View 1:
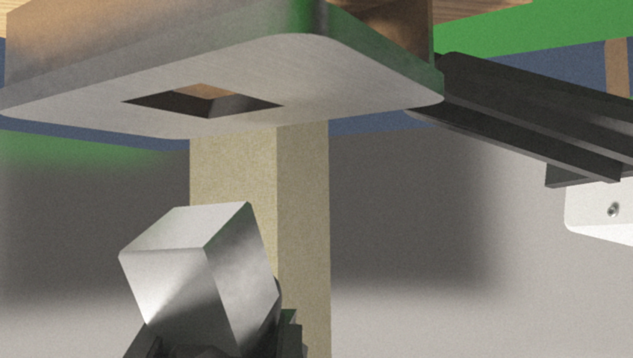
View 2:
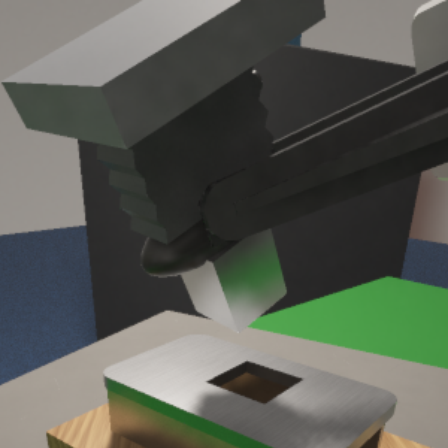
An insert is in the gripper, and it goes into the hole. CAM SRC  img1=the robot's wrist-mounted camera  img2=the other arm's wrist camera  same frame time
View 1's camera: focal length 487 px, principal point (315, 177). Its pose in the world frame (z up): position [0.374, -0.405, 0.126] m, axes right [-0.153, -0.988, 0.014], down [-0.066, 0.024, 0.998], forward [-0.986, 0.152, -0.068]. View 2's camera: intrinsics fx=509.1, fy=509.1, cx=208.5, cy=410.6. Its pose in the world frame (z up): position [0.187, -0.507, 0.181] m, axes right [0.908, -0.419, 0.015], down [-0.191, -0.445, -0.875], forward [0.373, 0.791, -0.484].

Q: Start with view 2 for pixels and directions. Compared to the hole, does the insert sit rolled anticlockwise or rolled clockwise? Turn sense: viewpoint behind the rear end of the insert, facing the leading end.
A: clockwise
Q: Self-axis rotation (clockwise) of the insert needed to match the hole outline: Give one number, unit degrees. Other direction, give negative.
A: -14
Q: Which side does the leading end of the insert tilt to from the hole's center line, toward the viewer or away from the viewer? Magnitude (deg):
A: away, 21°
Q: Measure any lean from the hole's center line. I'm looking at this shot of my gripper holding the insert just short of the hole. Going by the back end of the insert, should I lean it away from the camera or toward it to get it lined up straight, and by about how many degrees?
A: Away from the camera, 21°
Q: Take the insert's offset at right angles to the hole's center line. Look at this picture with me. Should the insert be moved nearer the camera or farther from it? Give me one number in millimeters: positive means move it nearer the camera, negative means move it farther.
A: +3.2 mm
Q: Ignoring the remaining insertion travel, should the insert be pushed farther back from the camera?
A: No.
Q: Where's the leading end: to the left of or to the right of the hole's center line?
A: left
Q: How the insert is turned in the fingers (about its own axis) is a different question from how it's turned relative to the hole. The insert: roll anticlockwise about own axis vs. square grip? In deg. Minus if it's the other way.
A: +19
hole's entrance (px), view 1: (205, 104)
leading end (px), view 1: (186, 224)
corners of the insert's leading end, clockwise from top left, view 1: (120, 251), (174, 207), (247, 200), (202, 247)
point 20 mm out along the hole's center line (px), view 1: (204, 193)
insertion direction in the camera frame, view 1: [-0.01, -1.00, 0.07]
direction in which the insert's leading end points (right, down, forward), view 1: [-0.23, -0.91, -0.34]
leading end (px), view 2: (241, 303)
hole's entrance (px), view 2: (255, 380)
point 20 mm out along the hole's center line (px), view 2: (258, 327)
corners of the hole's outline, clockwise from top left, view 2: (204, 382), (246, 360), (304, 379), (264, 404)
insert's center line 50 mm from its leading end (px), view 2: (191, 158)
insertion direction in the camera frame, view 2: [-0.01, 0.87, 0.48]
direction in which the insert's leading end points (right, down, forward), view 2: [0.31, 0.63, 0.71]
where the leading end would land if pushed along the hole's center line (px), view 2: (237, 375)
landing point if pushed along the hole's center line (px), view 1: (187, 108)
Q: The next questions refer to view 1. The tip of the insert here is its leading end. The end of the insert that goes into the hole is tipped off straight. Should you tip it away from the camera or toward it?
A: away
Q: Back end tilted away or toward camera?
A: away
